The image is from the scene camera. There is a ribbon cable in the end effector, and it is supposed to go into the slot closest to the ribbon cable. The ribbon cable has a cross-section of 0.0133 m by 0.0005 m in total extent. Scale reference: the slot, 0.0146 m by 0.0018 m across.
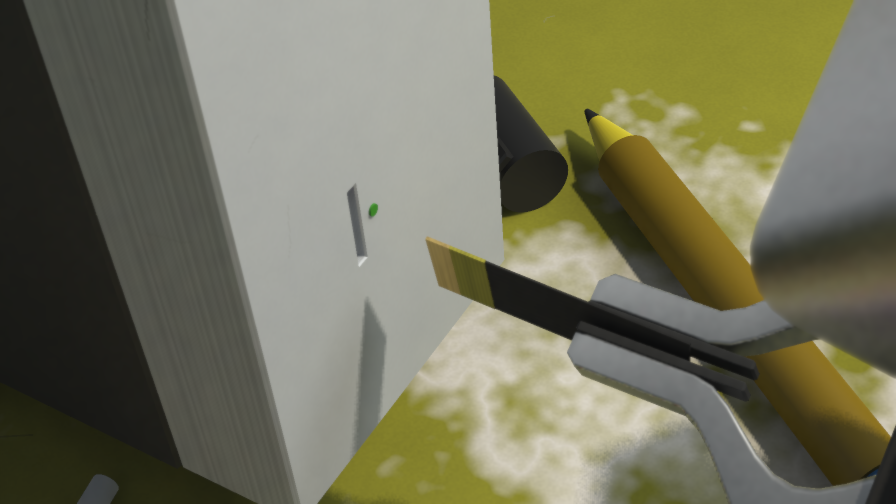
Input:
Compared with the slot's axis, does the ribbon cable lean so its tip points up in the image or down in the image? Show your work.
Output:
Tip at (433, 261)
20 mm back along its center line: (550, 309)
If it were straight, that would be at (550, 305)
The difference has a component of 4.0 px down in the image
At about 6.87 px/mm, that's 4.0 / 6.87 = 0.6 mm
Its tail end leans asin(0.6 / 20) = 2° that way, so its tip points up in the image
=> up
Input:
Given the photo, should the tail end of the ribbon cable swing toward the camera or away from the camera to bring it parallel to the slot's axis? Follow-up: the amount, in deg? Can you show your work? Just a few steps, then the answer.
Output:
If it were straight, the ribbon cable would be seen about 66° from end-on
It's seen about 68° from end-on
Its tail end leans 68 - 66 = 2° away from the camera, so its tip points toward the camera
=> 2° toward
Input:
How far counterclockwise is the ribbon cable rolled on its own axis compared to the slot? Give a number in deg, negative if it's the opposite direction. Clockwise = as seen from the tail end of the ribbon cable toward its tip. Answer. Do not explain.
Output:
13
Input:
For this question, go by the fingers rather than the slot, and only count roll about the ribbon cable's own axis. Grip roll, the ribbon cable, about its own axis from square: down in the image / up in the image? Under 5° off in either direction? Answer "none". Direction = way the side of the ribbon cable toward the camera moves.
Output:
up
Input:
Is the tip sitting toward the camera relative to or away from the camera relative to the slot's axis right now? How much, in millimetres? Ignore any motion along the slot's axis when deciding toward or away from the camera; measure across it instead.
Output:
9.7 mm away
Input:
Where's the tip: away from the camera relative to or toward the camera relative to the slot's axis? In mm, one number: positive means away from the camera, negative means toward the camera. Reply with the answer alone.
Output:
9.7
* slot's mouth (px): (357, 226)
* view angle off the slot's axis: 62°
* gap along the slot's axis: 9.1 mm
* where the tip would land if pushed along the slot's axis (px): (382, 242)
